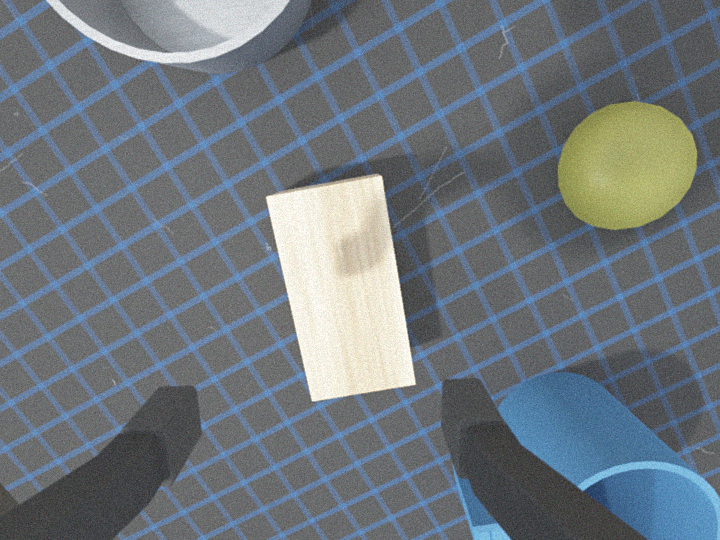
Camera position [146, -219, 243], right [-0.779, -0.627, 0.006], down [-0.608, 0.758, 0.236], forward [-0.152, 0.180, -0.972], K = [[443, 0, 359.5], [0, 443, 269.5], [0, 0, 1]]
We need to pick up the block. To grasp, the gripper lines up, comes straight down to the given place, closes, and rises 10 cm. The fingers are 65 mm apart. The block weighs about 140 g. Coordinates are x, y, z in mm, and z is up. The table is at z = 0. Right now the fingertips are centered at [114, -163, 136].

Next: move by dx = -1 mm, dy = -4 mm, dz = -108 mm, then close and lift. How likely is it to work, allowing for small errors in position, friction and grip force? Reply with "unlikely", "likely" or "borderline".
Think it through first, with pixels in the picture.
Open fingertips: [279, 289] and [408, 286]
Their height above the table: 28 mm
Way in: clear.
The fingers overlap it by 14 mm from their tips.
Width at the pads: 54 mm
Once gripped, the pads press on it about 10° from head-on.
Weight: about 140 g
Center of mass: [345, 283], 1 mm horizontally from the middle of where it's gripped
The pads can hold that.
Answer: likely

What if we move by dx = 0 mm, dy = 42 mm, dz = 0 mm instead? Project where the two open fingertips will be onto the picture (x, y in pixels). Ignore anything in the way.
[117, 514] and [344, 508]

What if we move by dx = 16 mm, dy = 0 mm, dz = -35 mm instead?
[195, 327] and [385, 322]
